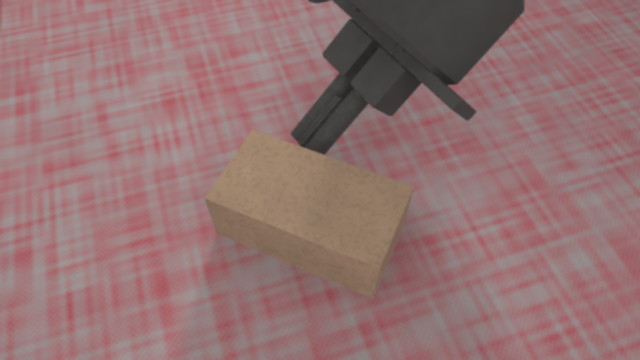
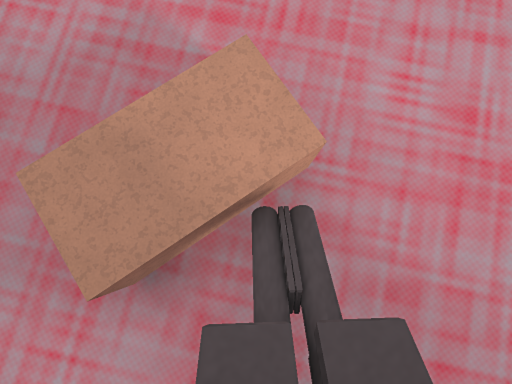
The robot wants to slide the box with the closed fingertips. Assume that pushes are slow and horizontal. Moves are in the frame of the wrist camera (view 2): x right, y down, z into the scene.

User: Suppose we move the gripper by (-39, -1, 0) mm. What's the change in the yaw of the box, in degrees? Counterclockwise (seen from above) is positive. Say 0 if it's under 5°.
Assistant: -21

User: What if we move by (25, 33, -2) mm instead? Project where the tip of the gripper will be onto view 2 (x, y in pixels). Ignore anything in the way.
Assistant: (355, 313)
